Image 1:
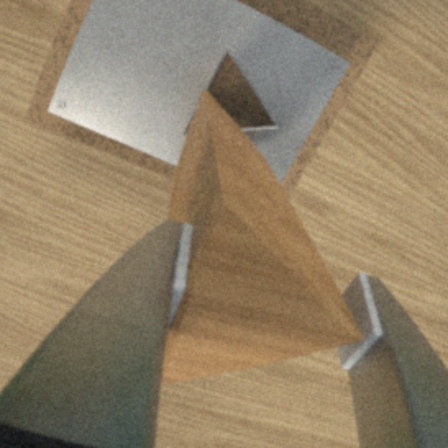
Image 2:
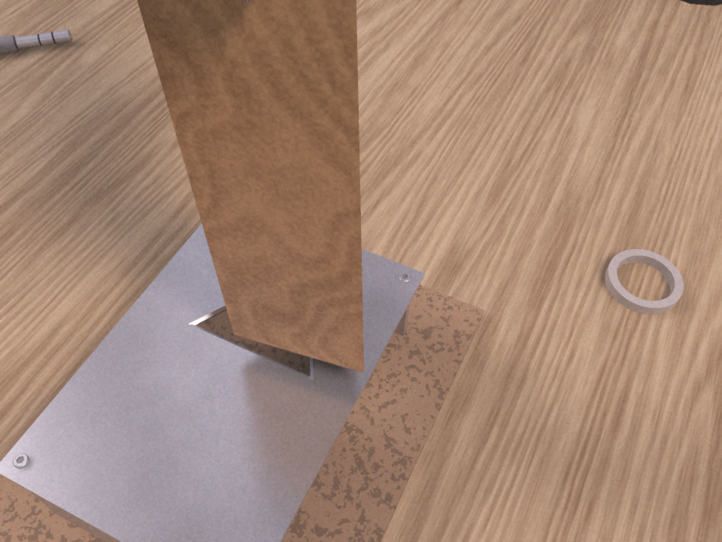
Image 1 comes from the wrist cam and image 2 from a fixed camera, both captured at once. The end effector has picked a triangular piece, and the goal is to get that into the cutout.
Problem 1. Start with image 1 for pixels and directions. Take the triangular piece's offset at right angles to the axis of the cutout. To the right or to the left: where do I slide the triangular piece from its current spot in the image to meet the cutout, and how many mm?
To the right, 8 mm
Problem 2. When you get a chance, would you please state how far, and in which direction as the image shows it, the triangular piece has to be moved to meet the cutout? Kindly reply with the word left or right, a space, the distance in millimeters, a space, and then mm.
right 8 mm
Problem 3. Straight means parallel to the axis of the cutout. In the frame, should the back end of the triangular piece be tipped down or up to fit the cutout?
down
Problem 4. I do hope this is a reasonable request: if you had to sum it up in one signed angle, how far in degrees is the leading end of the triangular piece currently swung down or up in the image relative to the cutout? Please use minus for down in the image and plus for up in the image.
-2°
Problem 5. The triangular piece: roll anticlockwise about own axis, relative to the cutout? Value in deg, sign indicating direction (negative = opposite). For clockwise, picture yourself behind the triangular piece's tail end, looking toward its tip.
+7
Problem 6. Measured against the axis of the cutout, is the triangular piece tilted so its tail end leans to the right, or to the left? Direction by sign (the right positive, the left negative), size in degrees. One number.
+1
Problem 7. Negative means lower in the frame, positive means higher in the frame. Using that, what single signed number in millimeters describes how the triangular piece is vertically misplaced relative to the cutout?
-14 mm
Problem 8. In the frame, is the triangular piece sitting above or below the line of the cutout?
Below
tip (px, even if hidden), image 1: [213, 139]
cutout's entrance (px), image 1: [229, 103]
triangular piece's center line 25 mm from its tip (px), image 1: [216, 152]
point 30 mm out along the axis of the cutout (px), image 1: [233, 116]
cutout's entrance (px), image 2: [270, 319]
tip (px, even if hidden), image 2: [312, 323]
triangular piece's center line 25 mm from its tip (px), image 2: [306, 275]
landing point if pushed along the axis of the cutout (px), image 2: [313, 339]
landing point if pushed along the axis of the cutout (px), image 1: [213, 134]
